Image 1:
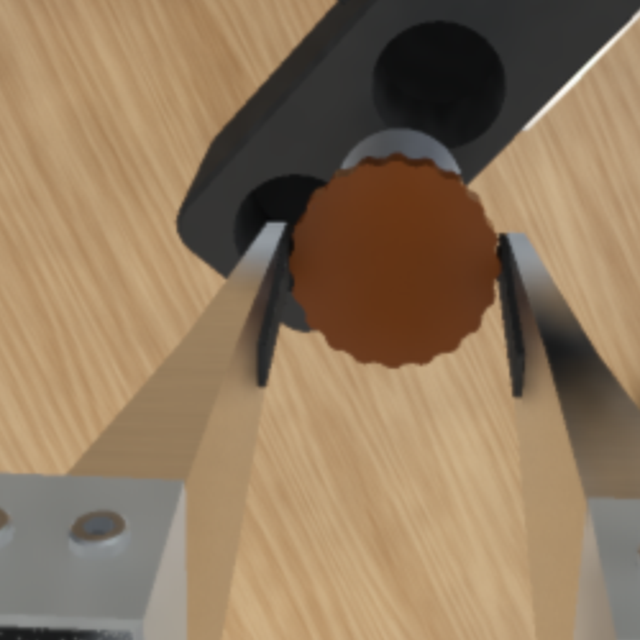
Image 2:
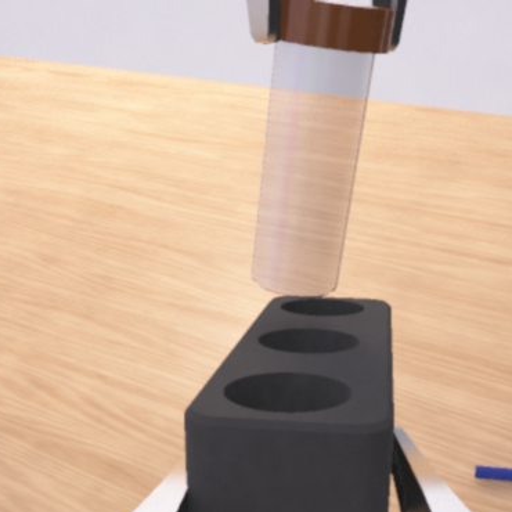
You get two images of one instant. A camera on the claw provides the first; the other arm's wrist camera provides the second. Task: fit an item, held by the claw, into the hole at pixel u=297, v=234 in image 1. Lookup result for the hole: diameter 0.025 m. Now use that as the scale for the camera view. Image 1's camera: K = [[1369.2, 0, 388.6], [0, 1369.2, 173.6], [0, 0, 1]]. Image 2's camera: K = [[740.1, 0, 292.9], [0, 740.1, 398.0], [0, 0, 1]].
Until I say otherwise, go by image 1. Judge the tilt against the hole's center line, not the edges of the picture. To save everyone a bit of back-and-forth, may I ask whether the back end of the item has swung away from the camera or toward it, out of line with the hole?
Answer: Toward
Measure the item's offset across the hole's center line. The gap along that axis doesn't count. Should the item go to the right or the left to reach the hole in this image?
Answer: The left
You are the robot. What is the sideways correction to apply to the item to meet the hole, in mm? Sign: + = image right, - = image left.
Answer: -17.5 mm
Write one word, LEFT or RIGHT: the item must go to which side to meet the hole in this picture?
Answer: LEFT
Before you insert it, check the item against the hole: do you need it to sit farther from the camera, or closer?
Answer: Farther
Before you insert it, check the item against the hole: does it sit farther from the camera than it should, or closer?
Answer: Closer
